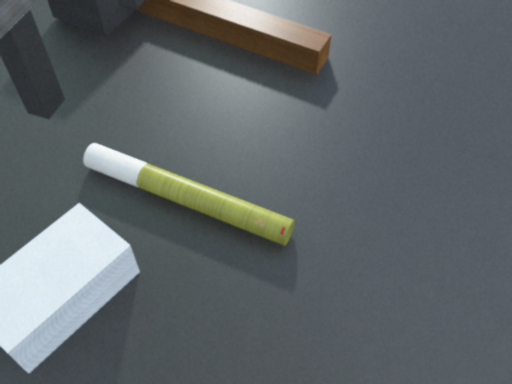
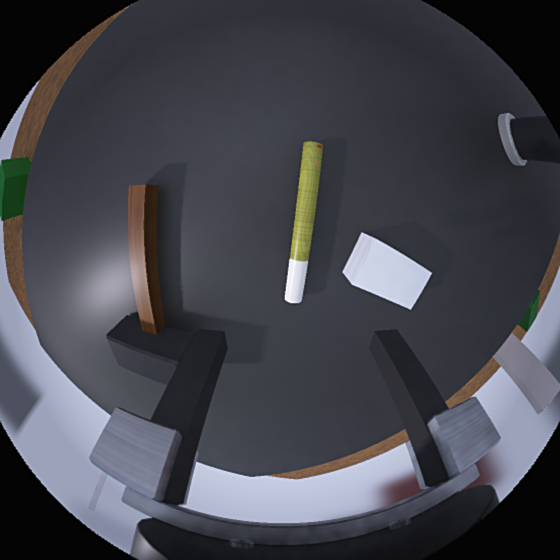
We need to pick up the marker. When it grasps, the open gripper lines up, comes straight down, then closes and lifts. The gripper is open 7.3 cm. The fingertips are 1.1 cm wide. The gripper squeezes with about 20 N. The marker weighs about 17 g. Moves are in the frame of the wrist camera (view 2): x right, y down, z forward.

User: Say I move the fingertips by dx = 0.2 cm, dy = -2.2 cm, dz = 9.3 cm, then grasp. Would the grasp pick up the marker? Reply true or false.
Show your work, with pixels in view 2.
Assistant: Open fingertips: (254, 287) and (330, 288)
Their height above the table: 0.6 cm
Way in: clear.
The fingers overlap it by 1.1 cm from their tips.
Width at the pads: 1.6 cm
Once gripped, the pads press on it about 5° from head-on.
Weight: about 17 g
Center of mass: (303, 225), 5.9 cm horizontally from the middle of where it's gripped
The pads can hold that.
Answer: true
